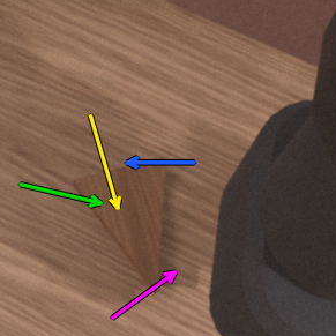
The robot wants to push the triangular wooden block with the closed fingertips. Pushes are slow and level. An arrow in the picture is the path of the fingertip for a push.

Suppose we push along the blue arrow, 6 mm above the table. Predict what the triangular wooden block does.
It slides, and turns counterclockwise by about 40° (seen from above).
